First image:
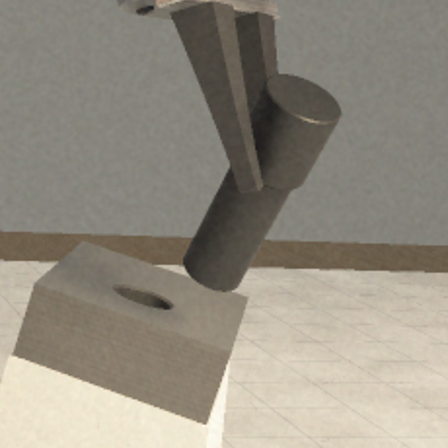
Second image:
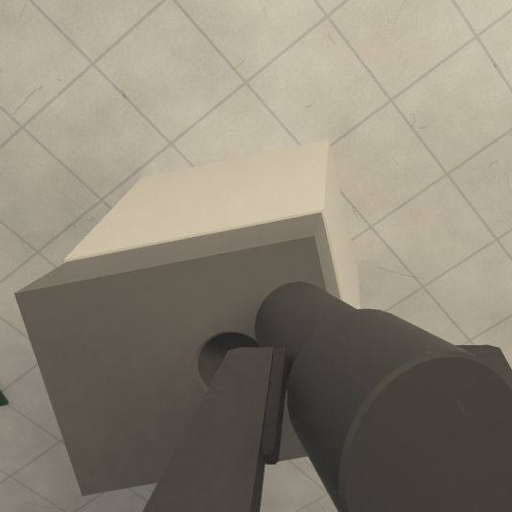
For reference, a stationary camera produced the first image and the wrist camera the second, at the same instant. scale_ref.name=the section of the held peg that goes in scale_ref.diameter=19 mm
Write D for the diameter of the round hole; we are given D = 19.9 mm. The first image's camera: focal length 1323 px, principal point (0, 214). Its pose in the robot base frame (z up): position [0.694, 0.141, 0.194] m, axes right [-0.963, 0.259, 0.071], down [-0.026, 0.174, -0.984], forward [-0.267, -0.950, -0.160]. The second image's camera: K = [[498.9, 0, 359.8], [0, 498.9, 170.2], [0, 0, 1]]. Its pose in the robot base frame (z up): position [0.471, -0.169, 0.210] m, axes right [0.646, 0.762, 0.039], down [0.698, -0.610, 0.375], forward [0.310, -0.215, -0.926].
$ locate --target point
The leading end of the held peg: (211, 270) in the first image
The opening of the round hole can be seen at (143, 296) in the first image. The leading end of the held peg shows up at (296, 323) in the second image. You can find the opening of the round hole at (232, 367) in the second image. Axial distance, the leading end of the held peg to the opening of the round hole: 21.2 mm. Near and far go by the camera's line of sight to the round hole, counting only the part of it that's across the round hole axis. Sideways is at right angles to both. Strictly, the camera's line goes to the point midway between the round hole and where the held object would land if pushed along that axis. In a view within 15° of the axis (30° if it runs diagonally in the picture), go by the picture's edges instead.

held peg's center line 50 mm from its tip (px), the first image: (279, 143)
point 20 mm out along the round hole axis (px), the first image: (161, 240)
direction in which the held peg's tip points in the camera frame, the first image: [-0.29, 0.75, 0.59]
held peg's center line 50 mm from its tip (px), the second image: (382, 405)
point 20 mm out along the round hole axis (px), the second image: (210, 413)
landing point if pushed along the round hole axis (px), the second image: (306, 286)
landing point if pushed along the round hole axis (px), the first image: (190, 333)
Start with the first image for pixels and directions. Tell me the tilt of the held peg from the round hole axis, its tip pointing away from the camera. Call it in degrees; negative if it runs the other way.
23.8
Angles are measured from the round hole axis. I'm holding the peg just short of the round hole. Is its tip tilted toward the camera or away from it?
Away from the camera.
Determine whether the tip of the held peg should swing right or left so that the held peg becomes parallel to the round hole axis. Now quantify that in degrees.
right, 7.2°
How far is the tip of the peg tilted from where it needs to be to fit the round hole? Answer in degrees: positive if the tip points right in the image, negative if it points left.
-7.2°
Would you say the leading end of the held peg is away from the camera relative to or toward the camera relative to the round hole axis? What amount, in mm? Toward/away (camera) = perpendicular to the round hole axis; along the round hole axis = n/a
toward, 26.5 mm
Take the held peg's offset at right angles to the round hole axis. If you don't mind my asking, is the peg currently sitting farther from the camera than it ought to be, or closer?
closer
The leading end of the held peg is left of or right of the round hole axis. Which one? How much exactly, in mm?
right, 18.0 mm
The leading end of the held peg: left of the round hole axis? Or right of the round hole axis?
right
